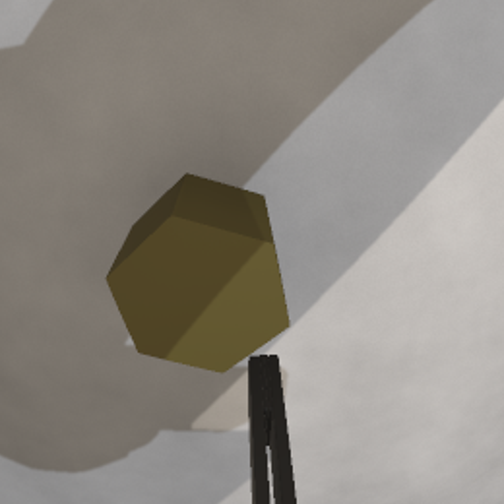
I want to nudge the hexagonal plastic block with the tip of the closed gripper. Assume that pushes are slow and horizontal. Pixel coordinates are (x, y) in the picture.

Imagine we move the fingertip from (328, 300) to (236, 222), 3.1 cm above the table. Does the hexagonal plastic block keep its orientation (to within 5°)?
No.
